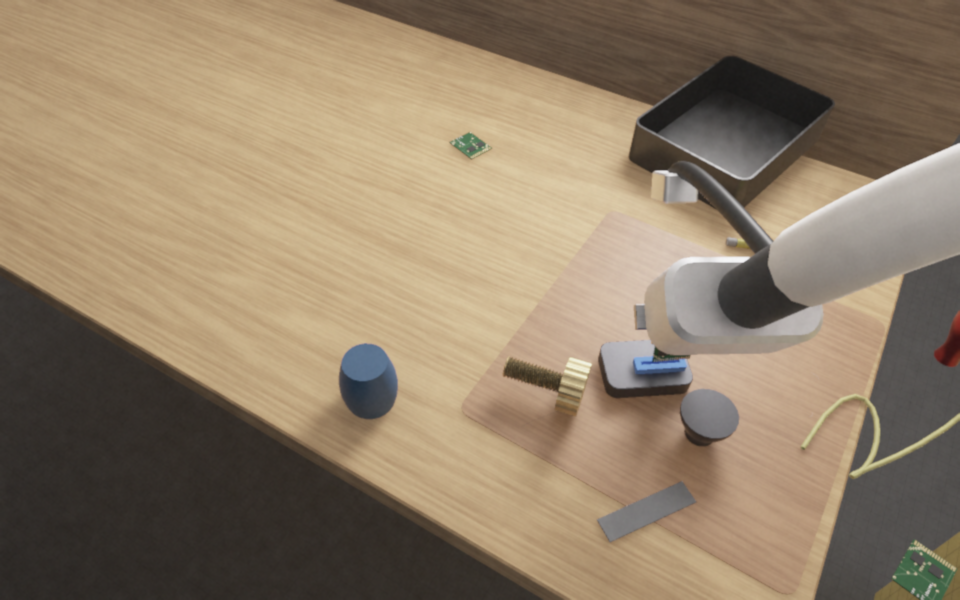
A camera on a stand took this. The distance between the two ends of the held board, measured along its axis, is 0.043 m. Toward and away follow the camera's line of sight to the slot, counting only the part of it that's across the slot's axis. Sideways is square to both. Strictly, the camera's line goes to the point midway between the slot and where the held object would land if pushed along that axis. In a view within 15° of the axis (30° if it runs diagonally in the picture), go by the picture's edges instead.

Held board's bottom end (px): [670, 359]
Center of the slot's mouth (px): [660, 362]
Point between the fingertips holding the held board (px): [675, 336]
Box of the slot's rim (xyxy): [641, 359, 679, 364]
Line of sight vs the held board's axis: 36°
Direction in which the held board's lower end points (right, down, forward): [0.08, 0.63, 0.77]
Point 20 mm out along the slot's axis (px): [665, 348]
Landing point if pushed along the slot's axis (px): [669, 363]
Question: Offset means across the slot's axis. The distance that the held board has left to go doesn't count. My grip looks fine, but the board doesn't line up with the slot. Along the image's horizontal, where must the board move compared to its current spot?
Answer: To the left of it.
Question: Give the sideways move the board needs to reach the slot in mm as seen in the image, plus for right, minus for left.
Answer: -7.7 mm
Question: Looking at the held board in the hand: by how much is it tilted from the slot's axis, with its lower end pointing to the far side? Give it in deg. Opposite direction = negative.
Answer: 3
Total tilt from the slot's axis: 6°
